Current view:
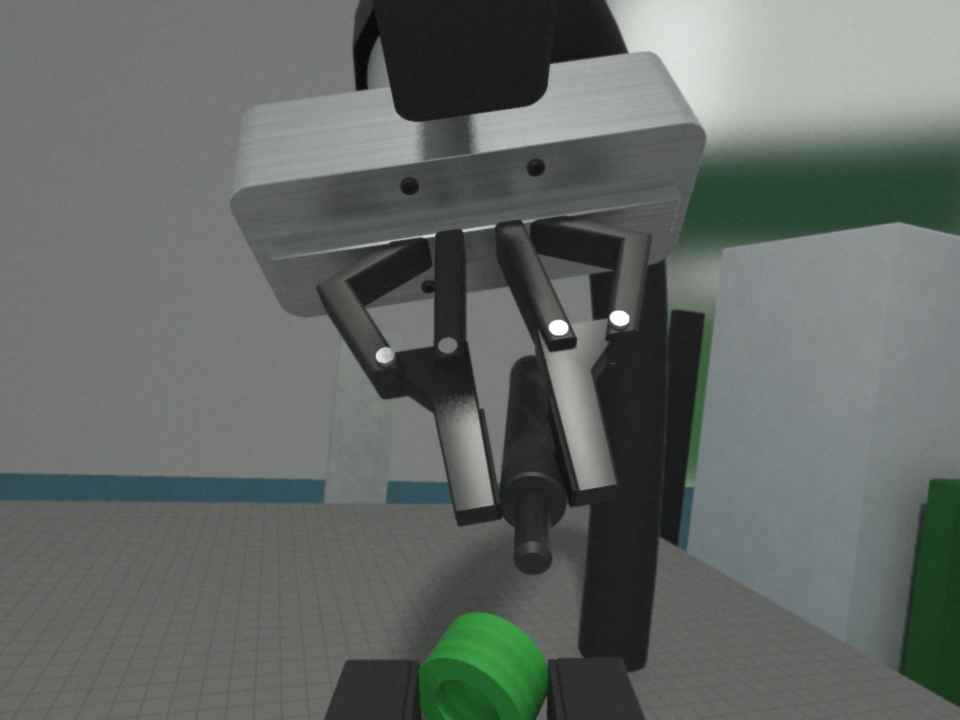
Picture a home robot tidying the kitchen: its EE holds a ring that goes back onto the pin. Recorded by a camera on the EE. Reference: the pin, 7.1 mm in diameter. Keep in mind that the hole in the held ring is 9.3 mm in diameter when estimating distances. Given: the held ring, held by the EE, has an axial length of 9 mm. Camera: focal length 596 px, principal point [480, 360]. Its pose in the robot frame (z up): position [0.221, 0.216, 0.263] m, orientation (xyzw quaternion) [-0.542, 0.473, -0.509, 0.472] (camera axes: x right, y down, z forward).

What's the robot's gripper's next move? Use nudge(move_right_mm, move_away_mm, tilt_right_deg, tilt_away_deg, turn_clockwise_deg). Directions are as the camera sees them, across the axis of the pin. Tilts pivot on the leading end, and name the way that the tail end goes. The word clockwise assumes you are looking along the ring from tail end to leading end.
nudge(5.1, 1.4, 22, -3, 0)
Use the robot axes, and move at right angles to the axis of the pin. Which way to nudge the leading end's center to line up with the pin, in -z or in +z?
-z
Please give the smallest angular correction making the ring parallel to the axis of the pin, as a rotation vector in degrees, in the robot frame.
[-5, 5, 21]
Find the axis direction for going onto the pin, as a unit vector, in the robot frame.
[0.97, -0.02, 0.26]
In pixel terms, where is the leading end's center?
[497, 660]
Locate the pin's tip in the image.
[532, 563]
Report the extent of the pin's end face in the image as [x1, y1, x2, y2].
[520, 552, 545, 573]
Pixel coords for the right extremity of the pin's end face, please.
[545, 563]
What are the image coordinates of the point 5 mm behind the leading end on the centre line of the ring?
[481, 687]
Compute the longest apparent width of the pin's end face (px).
25 px
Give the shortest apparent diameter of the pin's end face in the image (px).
21 px
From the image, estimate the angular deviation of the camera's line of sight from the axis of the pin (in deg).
35°
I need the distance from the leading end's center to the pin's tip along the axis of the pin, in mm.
24.6 mm
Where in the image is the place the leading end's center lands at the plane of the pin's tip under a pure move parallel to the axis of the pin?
[504, 555]
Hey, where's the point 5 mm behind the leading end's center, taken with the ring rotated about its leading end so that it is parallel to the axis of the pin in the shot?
[495, 689]
